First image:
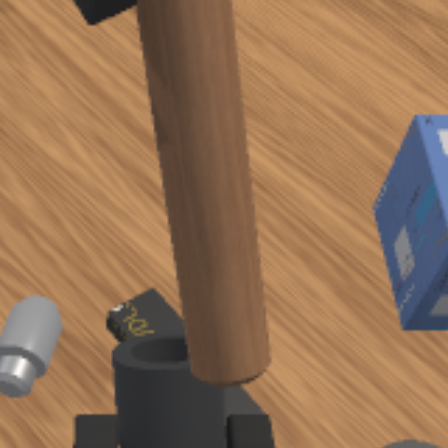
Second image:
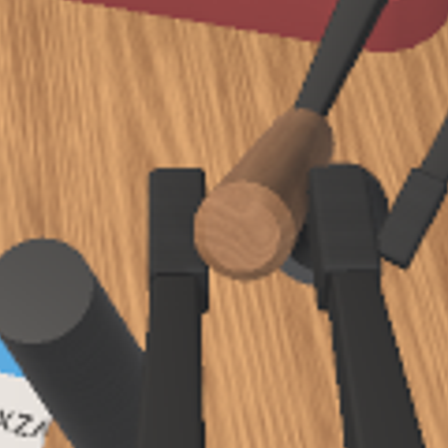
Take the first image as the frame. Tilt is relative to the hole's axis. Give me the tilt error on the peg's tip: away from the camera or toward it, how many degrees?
Away from the camera, 2.9°
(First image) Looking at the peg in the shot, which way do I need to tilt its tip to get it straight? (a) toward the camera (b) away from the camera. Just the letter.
a
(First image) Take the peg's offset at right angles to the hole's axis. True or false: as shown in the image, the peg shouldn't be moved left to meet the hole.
False
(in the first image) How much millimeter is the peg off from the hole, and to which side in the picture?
9.6 mm to the right
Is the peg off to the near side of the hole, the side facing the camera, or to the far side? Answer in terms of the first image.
near
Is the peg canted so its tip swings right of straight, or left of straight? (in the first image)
Right
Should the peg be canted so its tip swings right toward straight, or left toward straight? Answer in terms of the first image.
Left
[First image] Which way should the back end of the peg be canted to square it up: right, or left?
It should be canted right.
